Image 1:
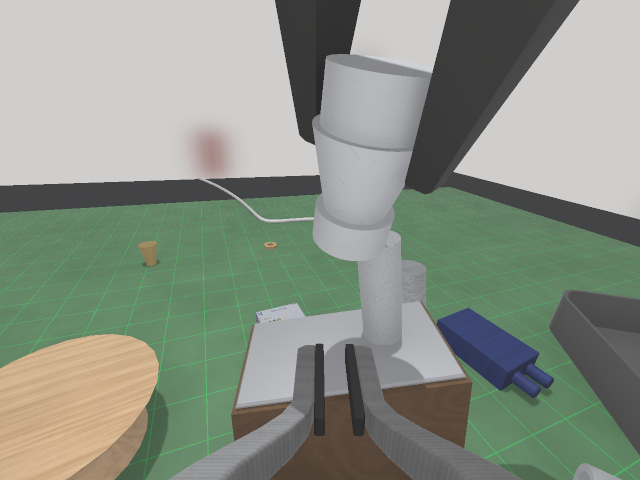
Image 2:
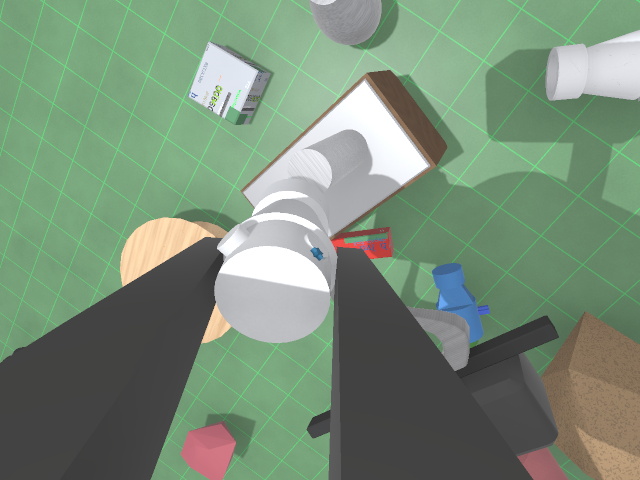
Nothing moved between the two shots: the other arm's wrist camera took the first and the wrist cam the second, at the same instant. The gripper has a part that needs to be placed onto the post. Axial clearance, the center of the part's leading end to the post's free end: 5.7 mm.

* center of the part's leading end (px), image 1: (348, 236)
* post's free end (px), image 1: (378, 238)
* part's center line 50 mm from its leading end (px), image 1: (382, 76)
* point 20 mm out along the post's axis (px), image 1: (375, 187)
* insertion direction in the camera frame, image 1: [0.12, 0.91, 0.41]
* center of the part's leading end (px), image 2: (293, 212)
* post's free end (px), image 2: (309, 173)
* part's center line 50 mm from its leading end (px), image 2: (273, 291)
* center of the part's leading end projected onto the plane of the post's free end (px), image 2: (299, 208)
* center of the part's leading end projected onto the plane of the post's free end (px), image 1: (350, 250)
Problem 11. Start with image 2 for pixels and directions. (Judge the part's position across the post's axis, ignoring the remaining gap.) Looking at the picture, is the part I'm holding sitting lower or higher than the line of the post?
lower
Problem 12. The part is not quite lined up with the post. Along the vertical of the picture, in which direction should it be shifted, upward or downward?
Upward
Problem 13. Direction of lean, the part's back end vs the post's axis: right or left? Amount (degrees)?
right, 19°
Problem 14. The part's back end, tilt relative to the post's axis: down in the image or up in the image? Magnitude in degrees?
down, 3°
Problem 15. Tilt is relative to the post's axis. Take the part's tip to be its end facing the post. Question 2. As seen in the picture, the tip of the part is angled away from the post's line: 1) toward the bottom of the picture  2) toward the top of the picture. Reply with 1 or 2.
2
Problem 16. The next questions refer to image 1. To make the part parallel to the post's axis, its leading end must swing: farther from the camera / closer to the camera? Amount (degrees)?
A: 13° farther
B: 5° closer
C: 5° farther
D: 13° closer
D
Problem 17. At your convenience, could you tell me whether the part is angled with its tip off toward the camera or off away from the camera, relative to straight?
Away
